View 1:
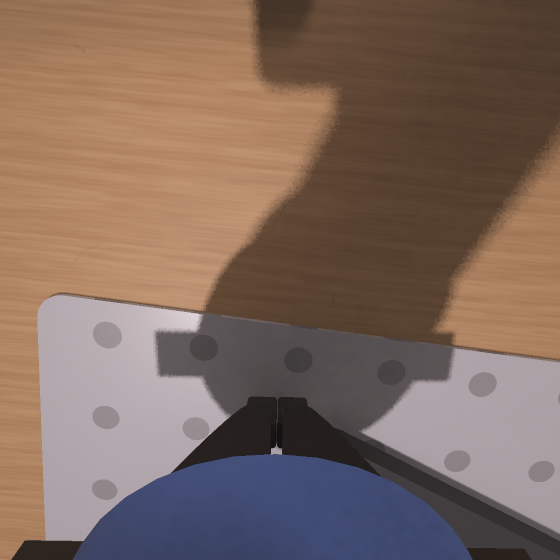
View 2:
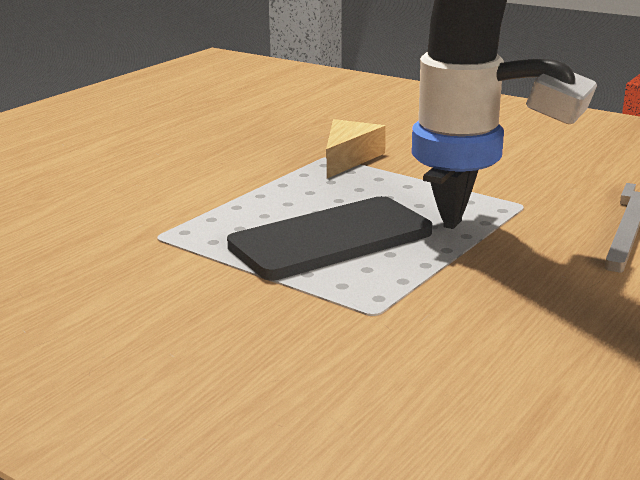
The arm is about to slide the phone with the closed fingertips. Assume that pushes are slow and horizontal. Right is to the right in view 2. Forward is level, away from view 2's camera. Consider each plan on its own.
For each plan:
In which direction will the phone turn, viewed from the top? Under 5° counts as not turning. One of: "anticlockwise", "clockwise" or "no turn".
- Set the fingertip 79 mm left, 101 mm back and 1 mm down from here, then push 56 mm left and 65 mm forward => clockwise
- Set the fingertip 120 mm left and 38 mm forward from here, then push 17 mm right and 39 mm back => clockwise
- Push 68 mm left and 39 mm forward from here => anticlockwise
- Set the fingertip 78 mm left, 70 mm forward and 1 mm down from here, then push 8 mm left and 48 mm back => clockwise
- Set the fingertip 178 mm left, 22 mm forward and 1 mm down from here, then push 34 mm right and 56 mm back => anticlockwise
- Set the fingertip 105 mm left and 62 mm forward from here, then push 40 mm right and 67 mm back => clockwise
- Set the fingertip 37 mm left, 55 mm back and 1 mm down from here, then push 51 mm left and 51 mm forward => anticlockwise
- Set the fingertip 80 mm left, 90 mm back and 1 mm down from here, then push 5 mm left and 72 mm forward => anticlockwise
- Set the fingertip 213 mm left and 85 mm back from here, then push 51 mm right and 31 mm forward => no turn
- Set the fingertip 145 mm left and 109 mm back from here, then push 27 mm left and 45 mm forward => clockwise
